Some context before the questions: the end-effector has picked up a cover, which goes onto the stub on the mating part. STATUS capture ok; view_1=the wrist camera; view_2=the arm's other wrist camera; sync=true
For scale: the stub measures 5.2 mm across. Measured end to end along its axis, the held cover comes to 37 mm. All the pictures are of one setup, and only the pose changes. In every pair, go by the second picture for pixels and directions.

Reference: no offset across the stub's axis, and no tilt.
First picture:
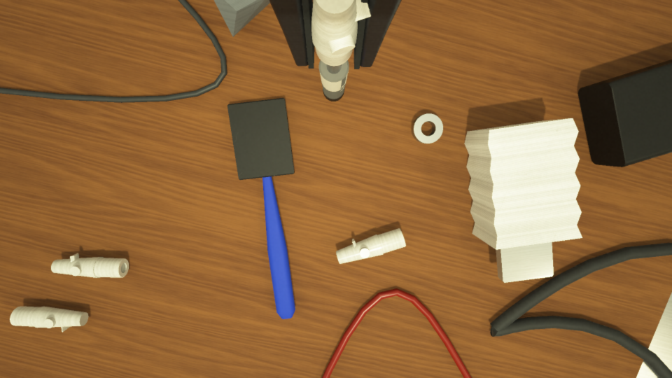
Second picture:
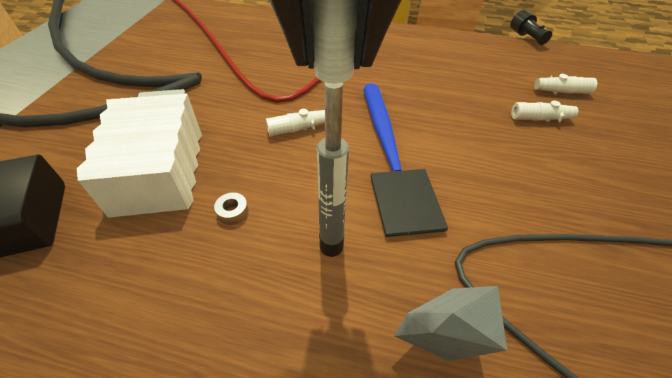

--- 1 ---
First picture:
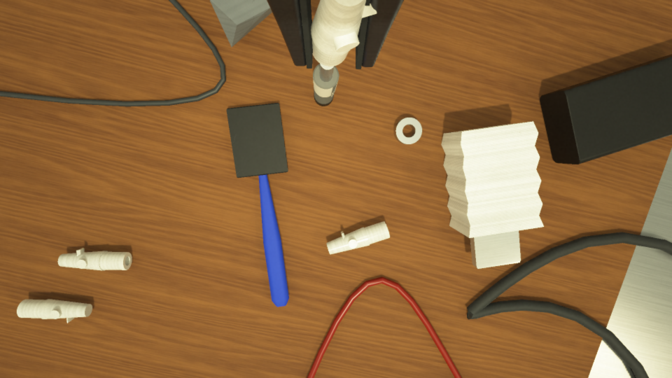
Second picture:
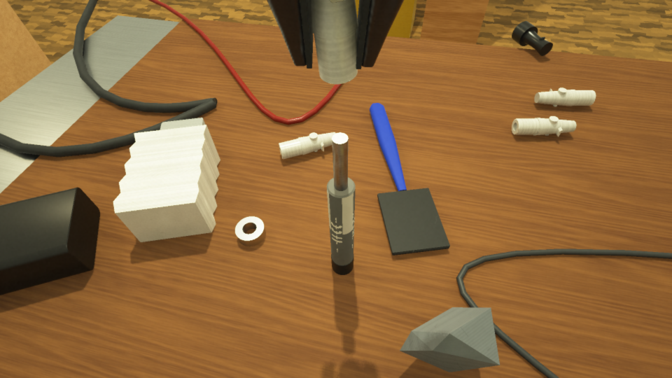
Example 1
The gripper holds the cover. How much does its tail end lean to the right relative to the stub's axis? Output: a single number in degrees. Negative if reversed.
-3
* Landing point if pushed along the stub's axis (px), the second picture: [339, 135]
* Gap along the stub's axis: 22.5 mm
